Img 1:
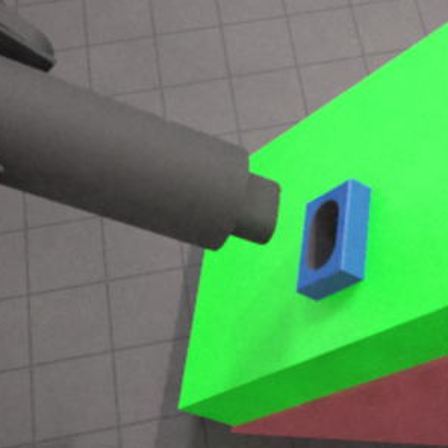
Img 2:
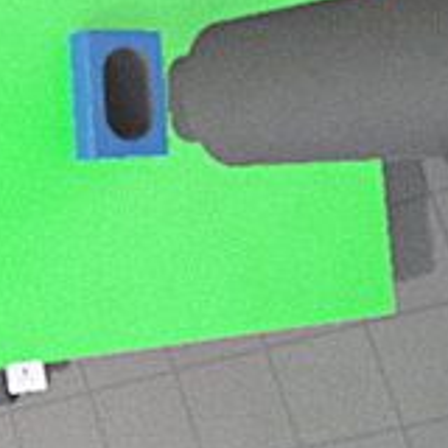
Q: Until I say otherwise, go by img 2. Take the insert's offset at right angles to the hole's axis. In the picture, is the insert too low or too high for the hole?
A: It's too low in the picture.
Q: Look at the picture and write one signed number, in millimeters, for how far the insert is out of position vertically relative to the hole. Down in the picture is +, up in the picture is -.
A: +2 mm
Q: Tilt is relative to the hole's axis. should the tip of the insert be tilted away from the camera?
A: yes
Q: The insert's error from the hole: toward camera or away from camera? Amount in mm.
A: Away from camera, 4 mm.
